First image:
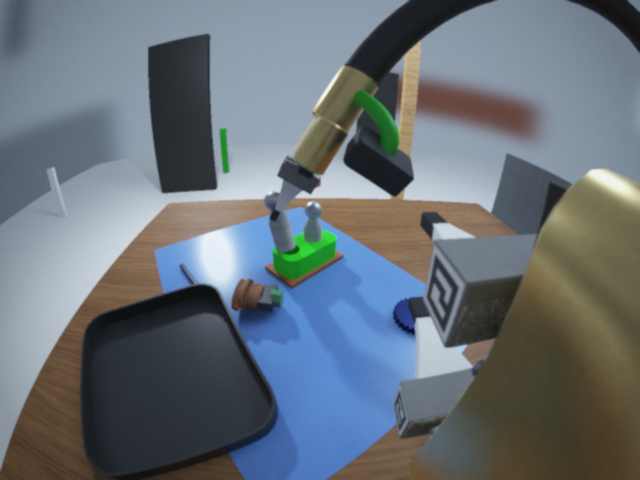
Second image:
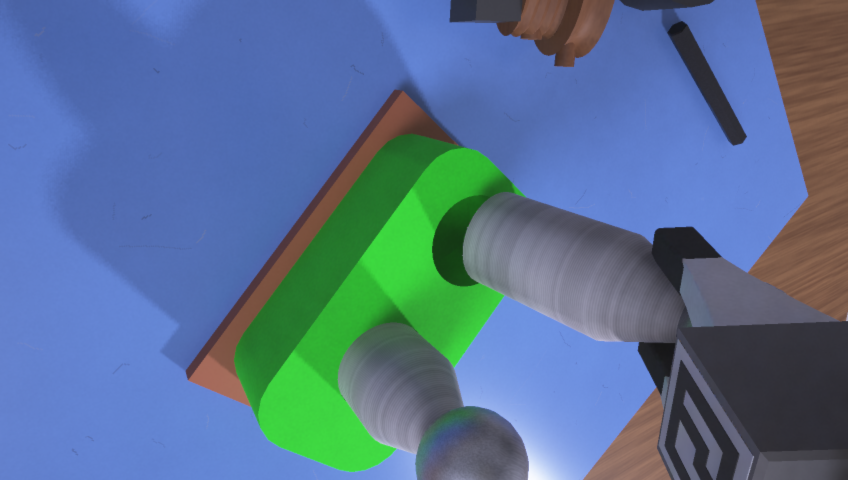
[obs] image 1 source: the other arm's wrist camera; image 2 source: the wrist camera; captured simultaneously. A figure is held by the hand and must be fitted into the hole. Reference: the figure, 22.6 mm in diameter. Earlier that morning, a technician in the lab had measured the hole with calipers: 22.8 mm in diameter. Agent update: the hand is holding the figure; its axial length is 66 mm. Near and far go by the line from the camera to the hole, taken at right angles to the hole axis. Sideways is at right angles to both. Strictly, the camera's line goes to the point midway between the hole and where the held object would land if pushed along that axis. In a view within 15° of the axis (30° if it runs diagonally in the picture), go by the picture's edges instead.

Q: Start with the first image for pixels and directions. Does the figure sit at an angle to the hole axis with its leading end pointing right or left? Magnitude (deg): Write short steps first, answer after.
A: Leading end at (285, 247)
50 mm back along its center line: (274, 206)
If it were straight, that would be at (284, 206)
The difference has a component of 9.7 px left
At about 0.96 px/mm, that's 9.7 / 0.96 = 10.1 mm
Its tail end leans asin(10.1 / 50) = 12° that way, so its leading end points right
So: Right, 12 deg
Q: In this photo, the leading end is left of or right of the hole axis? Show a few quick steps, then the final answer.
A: Leading end at (285, 247), hole at (289, 249)
Gap along the axis ≈ 2.8 mm
Pushed straight in, it lands at (286, 249)
Its miss has a component of 3.9 px left
Scale that way ≈ 0.88 px/mm
Offset = 3.9 / 0.88 = 4.4 mm
So: Left
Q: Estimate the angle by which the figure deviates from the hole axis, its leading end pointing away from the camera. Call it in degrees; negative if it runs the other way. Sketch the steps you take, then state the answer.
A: If it were straight, the figure would be seen about 58° from end-on
It's seen about 64° from end-on
Its tail end leans 64 - 58 = 6° away from the camera, so its leading end points towards the camera
So: -6
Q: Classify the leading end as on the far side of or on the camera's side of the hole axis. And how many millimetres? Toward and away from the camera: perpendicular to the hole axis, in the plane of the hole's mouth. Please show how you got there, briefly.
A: The first image: leading end at (285, 247), hole at (289, 249)
The second image: leading end at (494, 237), hole at (473, 241)
Let g be the gap along the axis, d the offset away from the first image's camera, and s the offset to the right in the first image
s ≈ -4.4 mm
In the first image it looks 2.0 mm out along the axis: 0.84 g + 0.54 d = 2.0
In the second image it looks -3.2 mm across the axis (down is positive): 0.76 d + 0.65 s = -3.2
Solving: g = 2.7 mm, d = -0.4 mm
So: Camera's side, 0.4 mm
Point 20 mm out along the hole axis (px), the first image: (289, 233)
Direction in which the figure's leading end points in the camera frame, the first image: [0.18, 0.88, 0.43]
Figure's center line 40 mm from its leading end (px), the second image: (652, 301)
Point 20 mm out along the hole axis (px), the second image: (526, 268)
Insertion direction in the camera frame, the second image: [-0.49, -0.28, 0.82]
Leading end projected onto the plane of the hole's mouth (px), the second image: (488, 234)
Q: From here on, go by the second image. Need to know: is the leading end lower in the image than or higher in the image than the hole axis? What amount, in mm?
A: Higher, 3.2 mm
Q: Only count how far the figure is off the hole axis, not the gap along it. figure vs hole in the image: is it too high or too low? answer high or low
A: high
